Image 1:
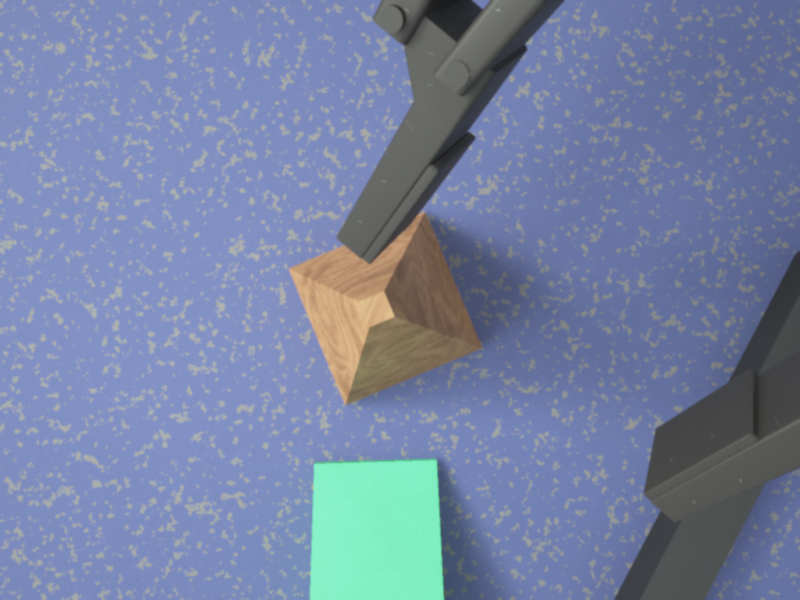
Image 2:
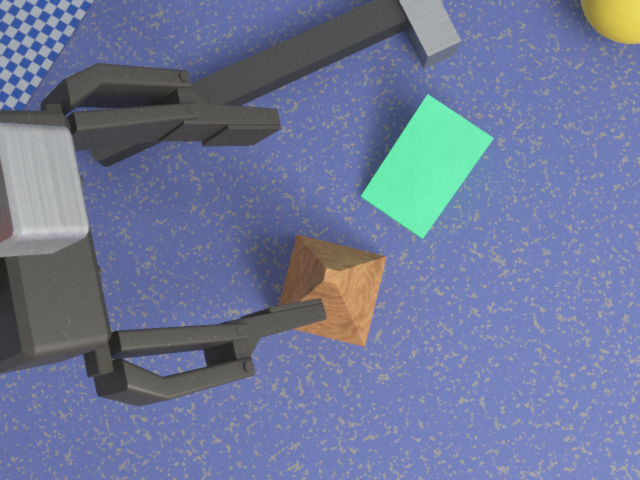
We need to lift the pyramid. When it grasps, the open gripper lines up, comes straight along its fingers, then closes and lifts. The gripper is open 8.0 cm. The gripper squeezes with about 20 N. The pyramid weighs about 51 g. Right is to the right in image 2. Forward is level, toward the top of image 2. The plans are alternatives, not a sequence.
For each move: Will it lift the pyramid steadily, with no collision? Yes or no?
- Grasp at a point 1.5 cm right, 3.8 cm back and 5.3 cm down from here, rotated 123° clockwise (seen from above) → Yes
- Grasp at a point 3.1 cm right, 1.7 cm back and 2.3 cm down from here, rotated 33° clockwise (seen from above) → Yes
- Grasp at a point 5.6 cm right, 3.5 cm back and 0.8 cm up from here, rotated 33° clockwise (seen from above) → No
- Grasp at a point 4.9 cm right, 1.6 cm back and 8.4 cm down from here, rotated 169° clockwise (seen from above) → No
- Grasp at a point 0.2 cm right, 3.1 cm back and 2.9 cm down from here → No
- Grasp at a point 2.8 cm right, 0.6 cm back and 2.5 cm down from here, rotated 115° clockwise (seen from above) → No
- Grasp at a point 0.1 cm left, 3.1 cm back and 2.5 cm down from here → No
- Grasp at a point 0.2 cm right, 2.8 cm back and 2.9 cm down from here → No
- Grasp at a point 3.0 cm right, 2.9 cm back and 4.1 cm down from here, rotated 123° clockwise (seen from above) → Yes
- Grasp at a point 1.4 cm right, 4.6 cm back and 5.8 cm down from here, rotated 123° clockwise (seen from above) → Yes
